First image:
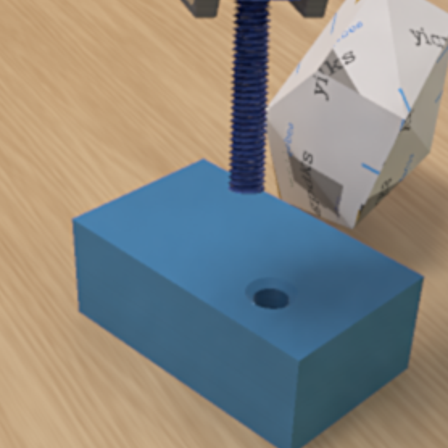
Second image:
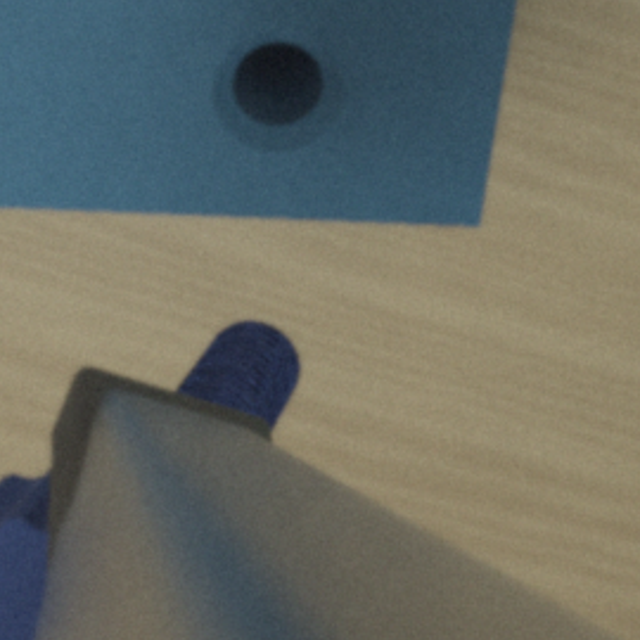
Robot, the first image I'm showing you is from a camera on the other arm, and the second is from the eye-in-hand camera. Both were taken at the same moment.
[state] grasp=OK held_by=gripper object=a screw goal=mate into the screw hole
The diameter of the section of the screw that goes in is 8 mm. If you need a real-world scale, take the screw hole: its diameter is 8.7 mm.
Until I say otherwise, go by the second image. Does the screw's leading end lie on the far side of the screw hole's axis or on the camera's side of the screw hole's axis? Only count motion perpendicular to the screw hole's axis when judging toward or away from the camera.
Far side
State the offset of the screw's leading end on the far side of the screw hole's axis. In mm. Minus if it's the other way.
9.6
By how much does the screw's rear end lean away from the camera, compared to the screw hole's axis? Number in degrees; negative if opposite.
-13
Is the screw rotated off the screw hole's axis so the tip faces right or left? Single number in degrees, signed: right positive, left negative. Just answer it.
12
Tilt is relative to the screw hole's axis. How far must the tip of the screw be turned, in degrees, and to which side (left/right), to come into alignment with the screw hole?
12 degrees, left
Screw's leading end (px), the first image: (246, 190)
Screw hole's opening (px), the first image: (271, 292)
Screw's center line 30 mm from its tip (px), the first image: (251, 42)
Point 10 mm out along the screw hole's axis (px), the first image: (274, 257)
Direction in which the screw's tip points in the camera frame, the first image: [-0.05, 0.93, 0.36]
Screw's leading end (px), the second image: (254, 363)
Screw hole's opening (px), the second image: (277, 92)
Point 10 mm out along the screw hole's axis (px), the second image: (275, 139)
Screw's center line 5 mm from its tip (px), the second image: (239, 387)
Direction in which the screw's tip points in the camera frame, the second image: [0.35, -0.37, 0.86]
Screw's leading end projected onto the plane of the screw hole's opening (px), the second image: (264, 181)
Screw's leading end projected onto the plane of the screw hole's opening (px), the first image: (240, 308)
